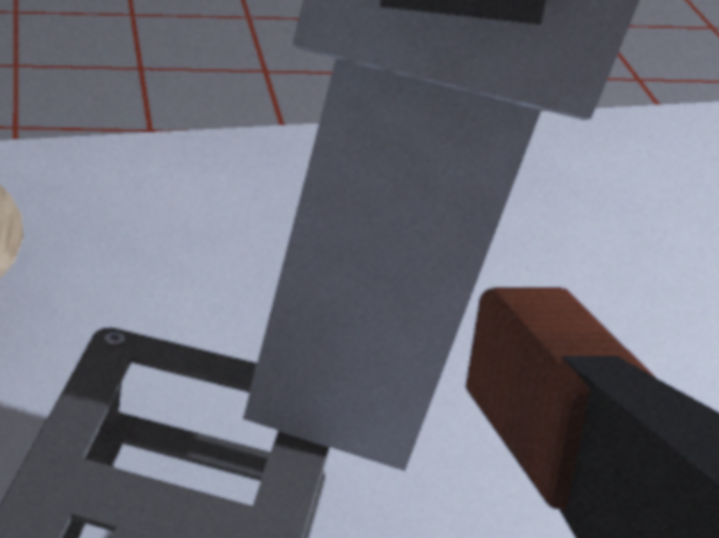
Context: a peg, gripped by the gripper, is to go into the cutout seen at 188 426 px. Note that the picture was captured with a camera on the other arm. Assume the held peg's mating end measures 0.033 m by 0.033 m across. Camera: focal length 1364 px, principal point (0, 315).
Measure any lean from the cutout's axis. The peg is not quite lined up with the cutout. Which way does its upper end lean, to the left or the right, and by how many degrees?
To the right, 4°

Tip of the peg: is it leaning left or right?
Left.

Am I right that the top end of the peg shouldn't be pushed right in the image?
Yes

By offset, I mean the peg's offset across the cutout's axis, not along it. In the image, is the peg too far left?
No

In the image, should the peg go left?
Yes

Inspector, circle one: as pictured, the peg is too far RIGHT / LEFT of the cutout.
Right

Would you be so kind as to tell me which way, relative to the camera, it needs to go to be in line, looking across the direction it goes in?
Toward the camera

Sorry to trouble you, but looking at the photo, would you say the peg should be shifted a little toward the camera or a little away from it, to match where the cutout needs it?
toward

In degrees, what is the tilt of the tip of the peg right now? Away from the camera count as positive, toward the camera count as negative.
+2°
